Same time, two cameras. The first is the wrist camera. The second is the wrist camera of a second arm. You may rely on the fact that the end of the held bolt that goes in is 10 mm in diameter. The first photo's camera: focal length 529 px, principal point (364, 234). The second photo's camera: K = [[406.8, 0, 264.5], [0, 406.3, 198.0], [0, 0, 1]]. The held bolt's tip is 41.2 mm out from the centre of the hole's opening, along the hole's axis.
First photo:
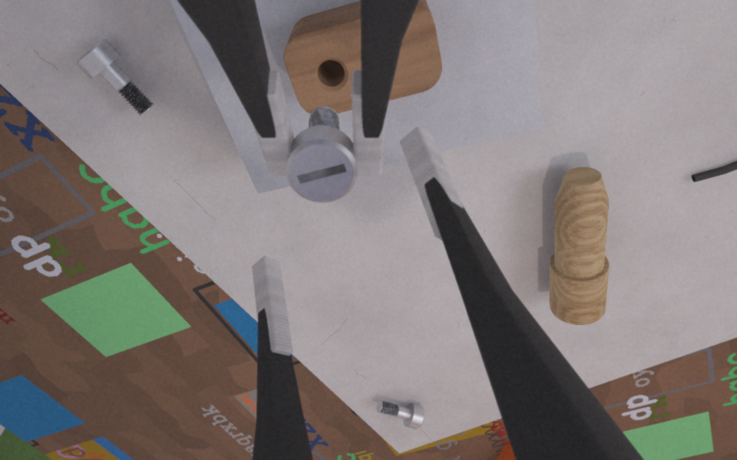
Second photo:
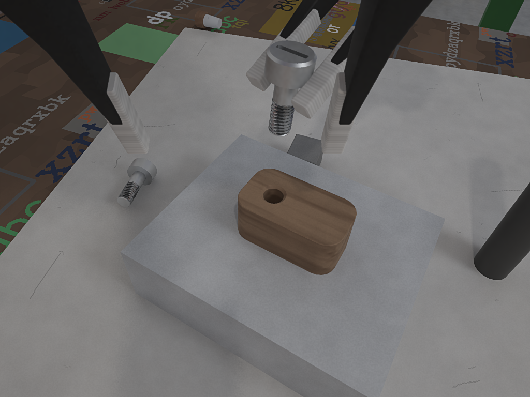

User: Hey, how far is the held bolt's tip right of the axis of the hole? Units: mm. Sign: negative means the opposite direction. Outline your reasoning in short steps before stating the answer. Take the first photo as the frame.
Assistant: Tip at (324, 120), hole at (330, 74)
Gap along the axis ≈ 41.2 mm
Pushed straight in, it lands at (330, 74)
Its miss has a component of 0.0 px left
Scale that way ≈ 2.62 px/mm
Offset = 0.0 / 2.62 = 0.0 mm
Answer: 0.0

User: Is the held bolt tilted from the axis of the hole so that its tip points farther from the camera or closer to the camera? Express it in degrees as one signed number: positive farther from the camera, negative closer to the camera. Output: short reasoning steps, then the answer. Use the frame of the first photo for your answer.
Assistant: If it were straight, the held bolt would be seen about 25° from end-on
It's seen about 22° from end-on
Its rear end leans 25 - 22 = 3° closer to the camera, so its tip points farther from the camera
Answer: 3

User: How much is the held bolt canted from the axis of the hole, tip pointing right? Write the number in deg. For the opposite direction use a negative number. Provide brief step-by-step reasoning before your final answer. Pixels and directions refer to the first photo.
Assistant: Tip at (324, 120)
30 mm back along its center line: (322, 162)
If it were straight, that would be at (317, 166)
The difference has a component of 3.9 px right
At about 3.65 px/mm, that's 3.9 / 3.65 = 1.1 mm
Its rear end leans asin(1.1 / 30) = 2° that way, so its tip points left
Answer: -2
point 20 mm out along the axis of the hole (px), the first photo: (328, 94)
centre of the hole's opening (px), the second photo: (273, 194)
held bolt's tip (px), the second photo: (279, 129)
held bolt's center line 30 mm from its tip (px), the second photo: (289, 67)
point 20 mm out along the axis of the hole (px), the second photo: (276, 165)
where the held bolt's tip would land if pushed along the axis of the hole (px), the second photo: (273, 194)

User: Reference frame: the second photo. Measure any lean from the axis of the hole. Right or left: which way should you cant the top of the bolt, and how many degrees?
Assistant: Left, 3 degrees

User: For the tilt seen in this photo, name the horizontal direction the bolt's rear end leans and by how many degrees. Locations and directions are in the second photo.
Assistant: Right, 3°
